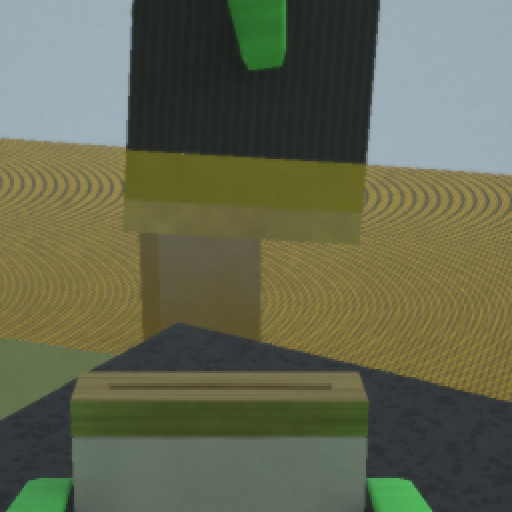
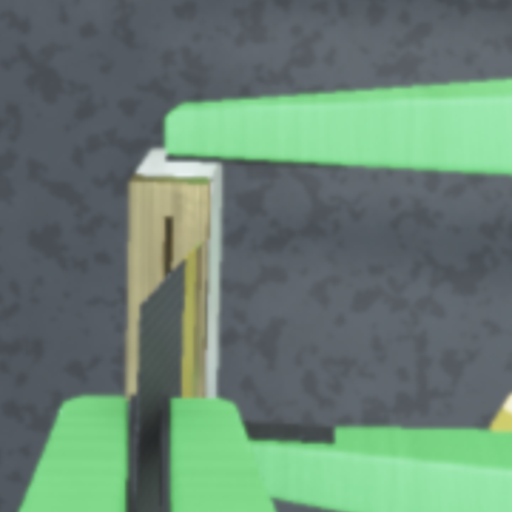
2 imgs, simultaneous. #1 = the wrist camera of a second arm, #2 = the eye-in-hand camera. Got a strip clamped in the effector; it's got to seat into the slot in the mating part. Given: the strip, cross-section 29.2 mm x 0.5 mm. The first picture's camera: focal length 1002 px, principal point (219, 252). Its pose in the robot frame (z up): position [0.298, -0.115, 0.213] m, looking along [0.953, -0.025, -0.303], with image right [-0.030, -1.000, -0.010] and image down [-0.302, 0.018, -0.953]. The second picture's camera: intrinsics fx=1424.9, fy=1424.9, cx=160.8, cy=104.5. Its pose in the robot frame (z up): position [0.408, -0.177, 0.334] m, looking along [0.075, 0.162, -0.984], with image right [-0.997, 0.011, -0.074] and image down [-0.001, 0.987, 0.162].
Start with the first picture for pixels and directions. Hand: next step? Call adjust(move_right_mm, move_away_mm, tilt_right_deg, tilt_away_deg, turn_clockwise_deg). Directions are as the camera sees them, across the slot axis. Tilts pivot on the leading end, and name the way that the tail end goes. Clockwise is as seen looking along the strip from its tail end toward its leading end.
adjust(-2.8, 6.2, -3, -5, 0)
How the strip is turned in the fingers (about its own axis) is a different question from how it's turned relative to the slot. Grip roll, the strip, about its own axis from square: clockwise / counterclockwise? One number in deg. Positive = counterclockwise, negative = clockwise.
-1
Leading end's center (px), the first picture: (241, 238)
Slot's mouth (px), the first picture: (219, 385)
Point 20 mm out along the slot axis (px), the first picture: (219, 241)
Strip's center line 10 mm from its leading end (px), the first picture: (246, 156)
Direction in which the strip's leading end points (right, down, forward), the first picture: [-0.06, 0.98, 0.18]
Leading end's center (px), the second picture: (196, 367)
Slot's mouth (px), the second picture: (165, 328)
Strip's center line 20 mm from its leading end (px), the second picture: (161, 421)
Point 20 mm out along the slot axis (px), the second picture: (145, 381)
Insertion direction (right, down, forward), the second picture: [0.12, -0.15, 0.98]
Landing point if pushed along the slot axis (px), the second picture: (213, 311)
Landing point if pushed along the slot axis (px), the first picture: (240, 404)
